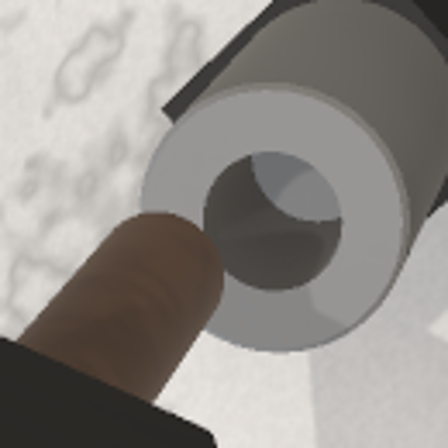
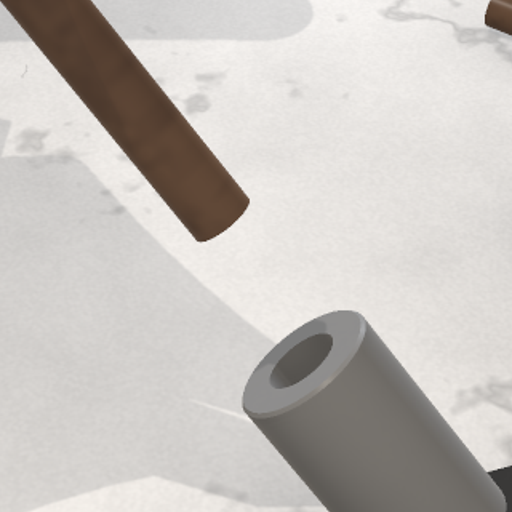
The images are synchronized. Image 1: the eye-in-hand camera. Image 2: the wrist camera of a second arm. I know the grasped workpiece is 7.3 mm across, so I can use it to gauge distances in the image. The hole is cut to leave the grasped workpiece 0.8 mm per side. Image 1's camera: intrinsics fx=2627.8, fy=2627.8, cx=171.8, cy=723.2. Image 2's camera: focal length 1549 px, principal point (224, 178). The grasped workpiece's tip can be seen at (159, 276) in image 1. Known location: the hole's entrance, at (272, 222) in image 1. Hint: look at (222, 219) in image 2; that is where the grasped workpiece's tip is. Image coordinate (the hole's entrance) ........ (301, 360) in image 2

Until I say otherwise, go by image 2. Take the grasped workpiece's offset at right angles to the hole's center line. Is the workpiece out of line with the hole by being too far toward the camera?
Yes
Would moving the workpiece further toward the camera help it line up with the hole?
No
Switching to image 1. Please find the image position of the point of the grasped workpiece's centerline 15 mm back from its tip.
(97, 357)
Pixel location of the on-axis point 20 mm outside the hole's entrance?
(209, 314)
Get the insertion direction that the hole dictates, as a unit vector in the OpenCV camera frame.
[0.21, -0.42, 0.88]
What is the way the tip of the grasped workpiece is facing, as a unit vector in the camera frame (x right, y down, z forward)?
[0.21, -0.42, 0.88]
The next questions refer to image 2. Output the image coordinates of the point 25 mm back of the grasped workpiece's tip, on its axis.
(77, 39)
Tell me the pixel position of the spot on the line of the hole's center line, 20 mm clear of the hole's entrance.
(193, 229)
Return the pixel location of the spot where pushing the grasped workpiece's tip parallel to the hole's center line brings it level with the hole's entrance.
(326, 347)
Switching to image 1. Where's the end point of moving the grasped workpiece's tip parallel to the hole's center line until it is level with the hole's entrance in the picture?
(225, 191)
